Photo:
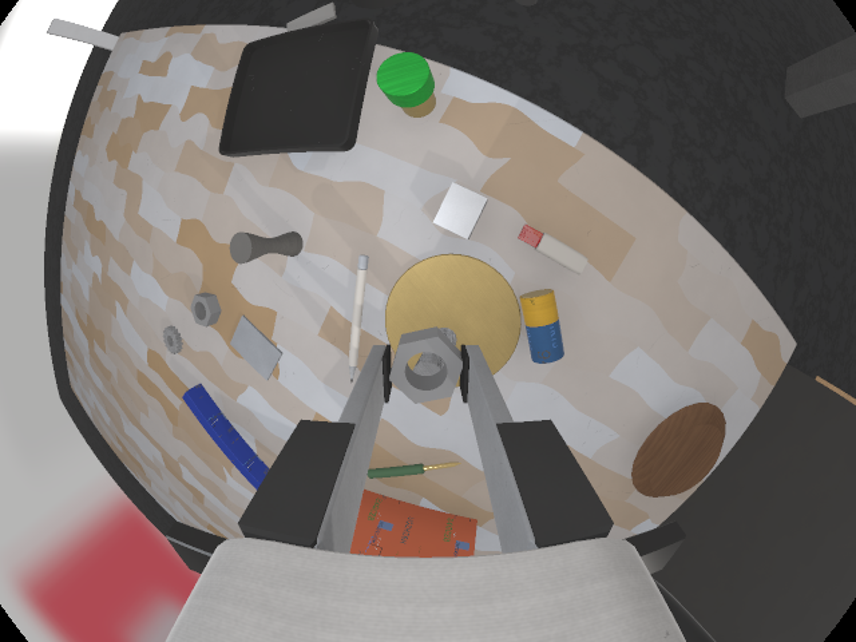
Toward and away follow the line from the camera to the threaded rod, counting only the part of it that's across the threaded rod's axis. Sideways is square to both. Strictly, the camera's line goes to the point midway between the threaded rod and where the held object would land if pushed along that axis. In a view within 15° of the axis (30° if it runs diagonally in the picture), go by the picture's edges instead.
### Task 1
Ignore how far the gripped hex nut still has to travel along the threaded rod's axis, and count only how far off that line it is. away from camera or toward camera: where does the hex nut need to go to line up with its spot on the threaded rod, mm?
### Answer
away from camera, 15.3 mm

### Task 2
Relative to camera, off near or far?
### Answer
Near

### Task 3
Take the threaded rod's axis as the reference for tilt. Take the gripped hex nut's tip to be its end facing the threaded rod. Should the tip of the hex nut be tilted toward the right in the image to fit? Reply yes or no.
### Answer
yes

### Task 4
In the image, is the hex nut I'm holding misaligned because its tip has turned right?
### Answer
No

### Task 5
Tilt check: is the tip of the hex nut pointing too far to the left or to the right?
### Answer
left
